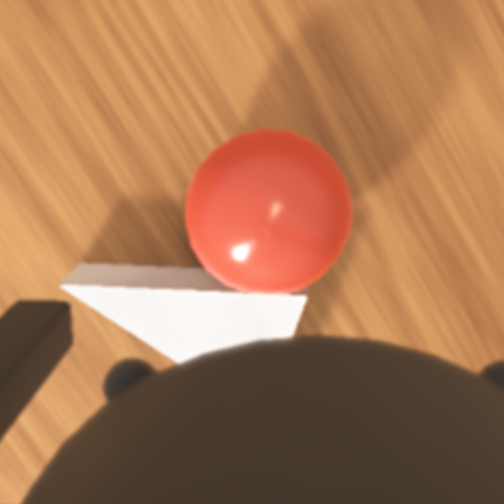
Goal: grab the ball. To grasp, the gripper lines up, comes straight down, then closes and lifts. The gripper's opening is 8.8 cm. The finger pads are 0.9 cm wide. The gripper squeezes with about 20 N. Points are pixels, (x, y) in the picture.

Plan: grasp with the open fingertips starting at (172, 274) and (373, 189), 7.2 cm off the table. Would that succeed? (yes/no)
no
